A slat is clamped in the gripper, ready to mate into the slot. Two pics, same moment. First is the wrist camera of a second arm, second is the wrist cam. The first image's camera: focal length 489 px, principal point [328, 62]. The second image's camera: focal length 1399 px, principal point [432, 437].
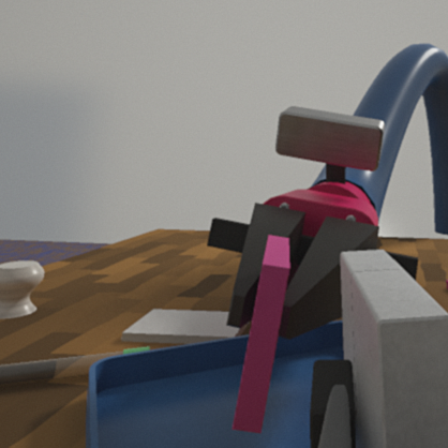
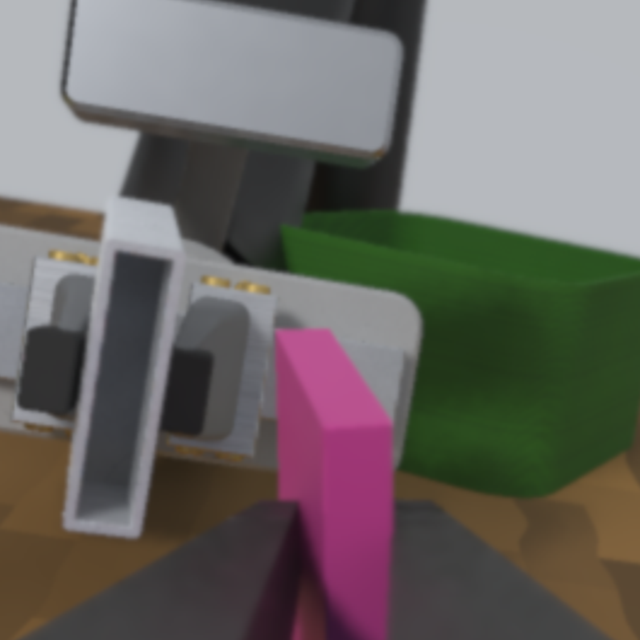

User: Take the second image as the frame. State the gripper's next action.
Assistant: Turn the slat 12° clockwise, as seen from its rear end. Shift the slat 20.6 mm to the left and 11.4 mm nearer to the camera. Then slide it straight in.
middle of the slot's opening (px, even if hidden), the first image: [367, 347]
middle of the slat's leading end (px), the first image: [261, 346]
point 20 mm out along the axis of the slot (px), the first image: [354, 317]
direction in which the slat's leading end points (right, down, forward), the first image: [0.09, -0.18, -0.98]
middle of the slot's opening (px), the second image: [123, 393]
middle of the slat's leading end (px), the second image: [304, 468]
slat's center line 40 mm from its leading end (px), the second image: [354, 587]
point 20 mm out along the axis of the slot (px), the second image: [124, 435]
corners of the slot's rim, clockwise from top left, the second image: [116, 250], [173, 260], [130, 527], [75, 520]
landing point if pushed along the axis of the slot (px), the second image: [292, 438]
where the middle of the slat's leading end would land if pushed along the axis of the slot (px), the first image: [258, 371]
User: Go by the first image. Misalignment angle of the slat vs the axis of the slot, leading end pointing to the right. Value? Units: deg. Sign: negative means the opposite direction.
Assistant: 0
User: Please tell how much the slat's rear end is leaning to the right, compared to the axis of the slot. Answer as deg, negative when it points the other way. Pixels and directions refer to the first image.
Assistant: 0
